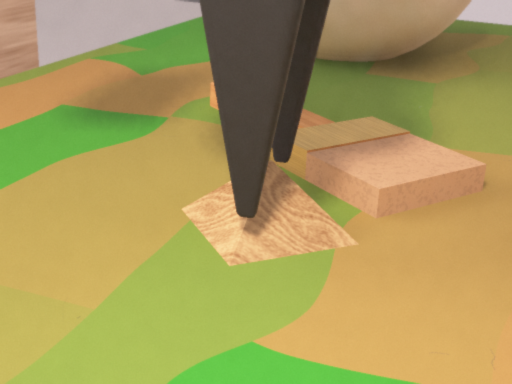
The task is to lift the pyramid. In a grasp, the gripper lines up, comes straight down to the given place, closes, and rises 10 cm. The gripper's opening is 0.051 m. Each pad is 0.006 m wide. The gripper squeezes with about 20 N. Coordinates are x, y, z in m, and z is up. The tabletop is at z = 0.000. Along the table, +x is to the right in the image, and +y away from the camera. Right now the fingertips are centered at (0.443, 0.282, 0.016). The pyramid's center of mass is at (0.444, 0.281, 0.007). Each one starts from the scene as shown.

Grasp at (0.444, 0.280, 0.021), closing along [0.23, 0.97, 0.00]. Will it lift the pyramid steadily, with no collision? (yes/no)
no

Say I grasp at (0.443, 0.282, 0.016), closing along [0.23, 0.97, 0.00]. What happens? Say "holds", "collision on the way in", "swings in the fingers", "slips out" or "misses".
slips out

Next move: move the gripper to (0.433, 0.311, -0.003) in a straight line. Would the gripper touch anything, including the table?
Yes
